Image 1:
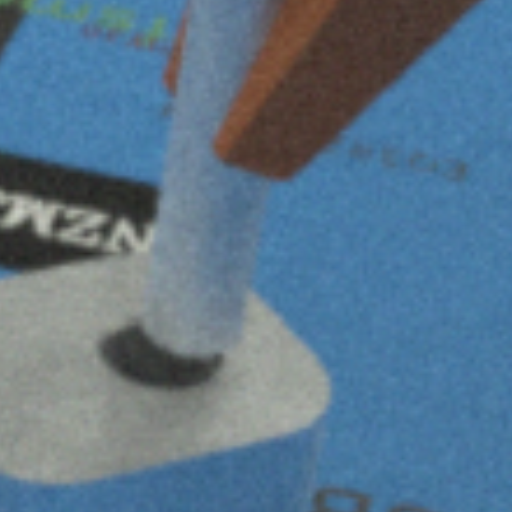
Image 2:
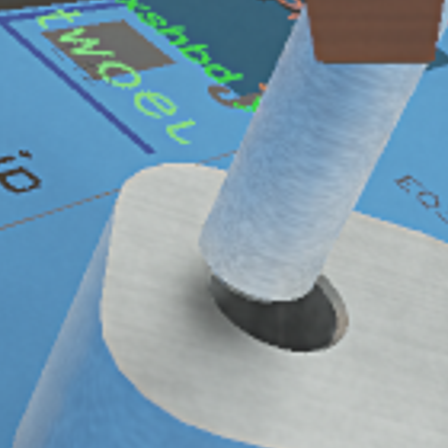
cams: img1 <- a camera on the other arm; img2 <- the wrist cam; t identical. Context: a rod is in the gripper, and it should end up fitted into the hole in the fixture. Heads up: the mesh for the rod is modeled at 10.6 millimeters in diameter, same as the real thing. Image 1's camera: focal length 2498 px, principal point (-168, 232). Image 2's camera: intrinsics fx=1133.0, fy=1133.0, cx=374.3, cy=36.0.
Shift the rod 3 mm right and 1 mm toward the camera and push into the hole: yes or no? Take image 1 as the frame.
No. That move goes the wrong way. Shift the rod 3 mm left and 1 mm toward the camera. Then push it straight in.
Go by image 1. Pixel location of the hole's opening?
(160, 350)
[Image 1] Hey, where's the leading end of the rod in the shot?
(189, 338)
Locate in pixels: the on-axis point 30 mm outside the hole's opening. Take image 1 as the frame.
(195, 106)
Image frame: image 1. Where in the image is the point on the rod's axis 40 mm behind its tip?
(246, 5)
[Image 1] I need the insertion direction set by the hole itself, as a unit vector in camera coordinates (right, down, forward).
[-0.04, 0.83, 0.56]
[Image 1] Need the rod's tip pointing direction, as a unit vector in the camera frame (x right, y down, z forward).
[-0.06, 0.83, 0.56]
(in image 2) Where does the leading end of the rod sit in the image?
(250, 272)
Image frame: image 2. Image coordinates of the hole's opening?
(278, 295)
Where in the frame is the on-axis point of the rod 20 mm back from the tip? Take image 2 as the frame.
(343, 80)
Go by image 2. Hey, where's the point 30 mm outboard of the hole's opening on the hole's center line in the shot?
(430, 4)
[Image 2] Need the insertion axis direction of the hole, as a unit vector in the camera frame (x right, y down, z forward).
[-0.42, 0.83, 0.37]
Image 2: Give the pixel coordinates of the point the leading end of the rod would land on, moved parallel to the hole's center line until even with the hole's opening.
(245, 282)
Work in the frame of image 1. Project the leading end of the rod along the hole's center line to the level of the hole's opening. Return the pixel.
(187, 347)
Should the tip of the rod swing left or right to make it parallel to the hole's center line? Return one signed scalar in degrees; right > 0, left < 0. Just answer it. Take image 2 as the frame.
-1
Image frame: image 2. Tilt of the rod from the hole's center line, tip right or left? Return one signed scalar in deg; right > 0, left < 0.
1
